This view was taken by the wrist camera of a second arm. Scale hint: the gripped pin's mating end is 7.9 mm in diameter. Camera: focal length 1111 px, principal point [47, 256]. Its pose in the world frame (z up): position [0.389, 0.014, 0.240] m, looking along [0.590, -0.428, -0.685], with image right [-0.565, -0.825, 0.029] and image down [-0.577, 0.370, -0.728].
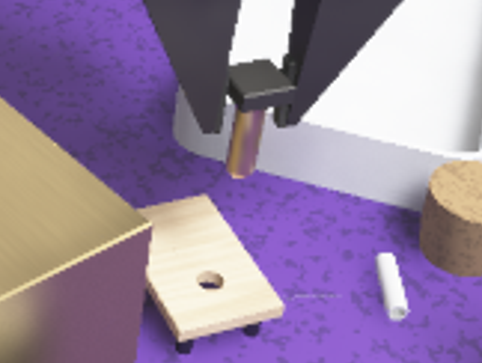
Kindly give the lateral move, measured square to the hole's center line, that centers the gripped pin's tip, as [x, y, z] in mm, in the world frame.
[1.2, 2.3, 0.0]

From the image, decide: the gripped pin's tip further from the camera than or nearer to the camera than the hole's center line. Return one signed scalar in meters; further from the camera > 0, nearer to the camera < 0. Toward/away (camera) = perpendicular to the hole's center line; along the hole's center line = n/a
0.0009

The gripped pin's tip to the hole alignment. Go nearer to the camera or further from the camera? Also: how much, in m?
nearer, 0.0009 m
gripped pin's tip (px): [238, 175]
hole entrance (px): [210, 280]
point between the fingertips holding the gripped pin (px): [246, 126]
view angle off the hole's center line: 46 deg
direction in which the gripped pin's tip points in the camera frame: [-0.03, 0.73, 0.68]
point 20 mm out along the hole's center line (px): [219, 229]
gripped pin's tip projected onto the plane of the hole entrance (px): [218, 280]
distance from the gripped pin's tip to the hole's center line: 0.0026 m
